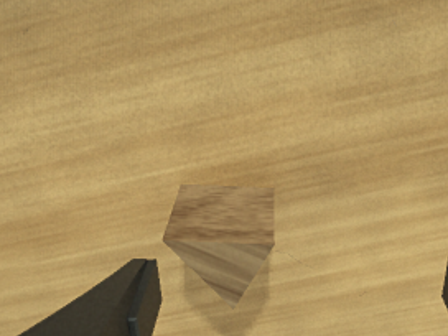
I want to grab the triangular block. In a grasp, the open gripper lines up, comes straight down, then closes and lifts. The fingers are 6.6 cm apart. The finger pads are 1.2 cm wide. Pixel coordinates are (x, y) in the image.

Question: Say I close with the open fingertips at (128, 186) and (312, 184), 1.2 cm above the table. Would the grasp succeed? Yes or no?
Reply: Yes
